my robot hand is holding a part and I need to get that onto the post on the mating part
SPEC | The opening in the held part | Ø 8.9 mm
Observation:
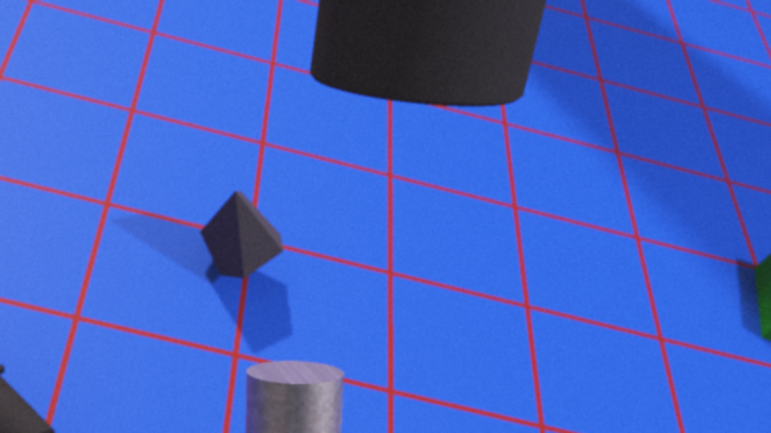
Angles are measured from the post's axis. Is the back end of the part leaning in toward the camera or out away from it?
toward
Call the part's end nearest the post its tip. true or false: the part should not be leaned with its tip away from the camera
true
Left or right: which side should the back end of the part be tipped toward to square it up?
Left
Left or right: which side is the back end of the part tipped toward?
Right
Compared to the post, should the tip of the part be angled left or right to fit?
Right.
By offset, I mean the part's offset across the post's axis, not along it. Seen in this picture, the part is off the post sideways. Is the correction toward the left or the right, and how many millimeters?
Toward the left, 8.4 mm
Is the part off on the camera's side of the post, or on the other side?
the camera's side
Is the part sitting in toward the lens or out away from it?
in
